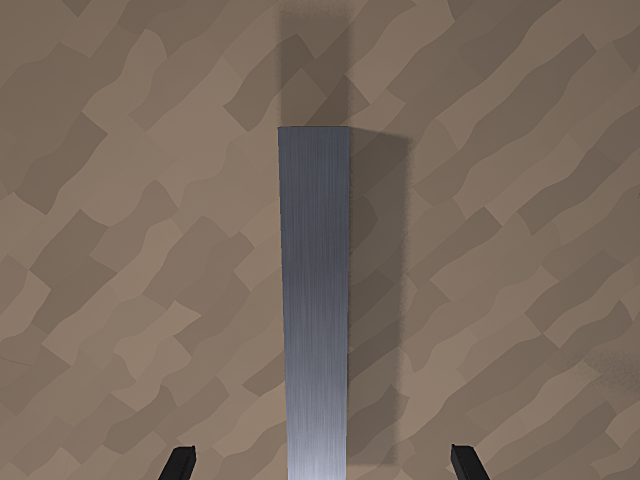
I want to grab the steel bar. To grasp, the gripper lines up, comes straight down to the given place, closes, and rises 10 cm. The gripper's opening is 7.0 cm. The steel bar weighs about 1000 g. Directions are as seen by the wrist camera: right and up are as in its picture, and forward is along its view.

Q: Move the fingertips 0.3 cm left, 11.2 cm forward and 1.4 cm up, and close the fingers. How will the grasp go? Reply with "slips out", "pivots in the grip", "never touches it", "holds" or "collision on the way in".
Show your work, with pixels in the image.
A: Open fingertips: (249, 324) and (382, 323)
Their height above the table: 0.9 cm
Way in: clear.
The fingers overlap it by 1.2 cm from their tips.
Width at the pads: 3.1 cm
Once gripped, the pads press on it head-on.
Weight: about 1000 g
Center of mass: (315, 314), 0.6 cm horizontally from the middle of where it's gripped
The pads can hold that.
Answer: holds

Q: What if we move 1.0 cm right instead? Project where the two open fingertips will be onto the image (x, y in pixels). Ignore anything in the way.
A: (233, 452) and (488, 451)

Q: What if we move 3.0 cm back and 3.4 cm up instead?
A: (154, 359) and (494, 357)

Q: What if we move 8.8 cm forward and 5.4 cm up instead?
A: (248, 249) and (396, 248)

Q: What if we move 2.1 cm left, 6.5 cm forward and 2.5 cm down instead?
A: (189, 439) and (356, 439)
